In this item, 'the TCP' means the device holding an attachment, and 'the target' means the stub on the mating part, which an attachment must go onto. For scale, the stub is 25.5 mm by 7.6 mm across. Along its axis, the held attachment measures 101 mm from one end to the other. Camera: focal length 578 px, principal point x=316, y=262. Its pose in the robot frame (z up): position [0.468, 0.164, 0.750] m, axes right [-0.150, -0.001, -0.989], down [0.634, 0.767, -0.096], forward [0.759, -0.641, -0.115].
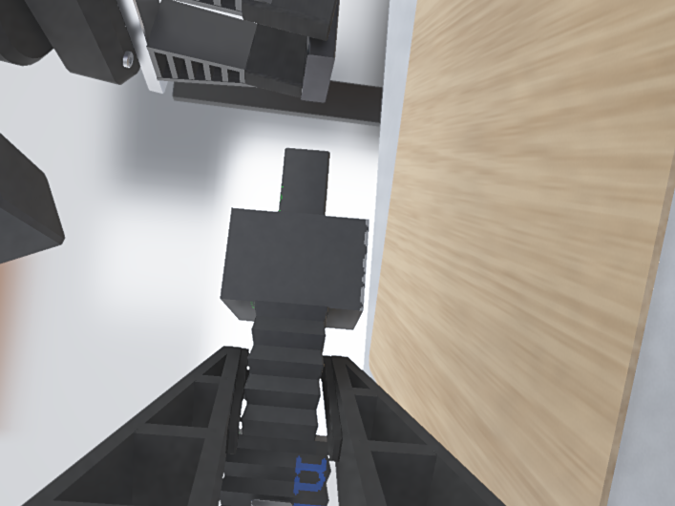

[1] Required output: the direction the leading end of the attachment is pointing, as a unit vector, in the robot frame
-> [-0.44, -0.90, -0.02]
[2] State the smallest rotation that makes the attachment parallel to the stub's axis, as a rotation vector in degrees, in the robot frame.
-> [0, 0, -2]
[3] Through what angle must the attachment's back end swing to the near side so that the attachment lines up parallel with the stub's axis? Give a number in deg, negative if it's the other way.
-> -2
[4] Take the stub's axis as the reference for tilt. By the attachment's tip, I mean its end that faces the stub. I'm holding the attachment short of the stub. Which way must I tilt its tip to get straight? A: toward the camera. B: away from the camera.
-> A
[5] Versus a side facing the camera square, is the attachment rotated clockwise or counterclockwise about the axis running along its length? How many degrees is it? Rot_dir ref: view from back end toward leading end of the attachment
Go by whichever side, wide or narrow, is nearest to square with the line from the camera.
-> 3 deg counterclockwise
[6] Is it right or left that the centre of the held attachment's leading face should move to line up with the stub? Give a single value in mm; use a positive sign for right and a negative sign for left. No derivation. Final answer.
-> +0.2
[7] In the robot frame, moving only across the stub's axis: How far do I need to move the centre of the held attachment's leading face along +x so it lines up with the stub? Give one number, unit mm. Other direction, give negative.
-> -4.0
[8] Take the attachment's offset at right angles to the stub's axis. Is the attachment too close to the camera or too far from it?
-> Too far
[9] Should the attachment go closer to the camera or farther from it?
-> Closer
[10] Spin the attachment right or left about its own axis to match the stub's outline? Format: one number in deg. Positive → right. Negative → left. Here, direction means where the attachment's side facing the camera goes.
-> +6
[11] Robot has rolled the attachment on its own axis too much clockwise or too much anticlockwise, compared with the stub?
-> anticlockwise
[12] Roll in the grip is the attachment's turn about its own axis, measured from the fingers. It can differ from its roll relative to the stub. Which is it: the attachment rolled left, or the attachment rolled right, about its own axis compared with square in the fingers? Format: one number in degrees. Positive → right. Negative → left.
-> -6
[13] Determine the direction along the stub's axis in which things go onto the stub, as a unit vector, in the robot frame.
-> [-0.47, -0.88, -0.01]
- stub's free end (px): x=316, y=80
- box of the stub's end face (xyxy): [300, 54, 335, 102]
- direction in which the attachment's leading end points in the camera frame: [0.09, -0.97, 0.24]
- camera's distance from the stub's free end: 17.6 cm
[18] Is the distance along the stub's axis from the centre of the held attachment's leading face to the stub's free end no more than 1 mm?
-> no
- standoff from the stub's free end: 26.4 mm
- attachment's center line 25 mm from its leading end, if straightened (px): x=300, y=255
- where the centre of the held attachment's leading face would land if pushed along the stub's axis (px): x=315, y=88
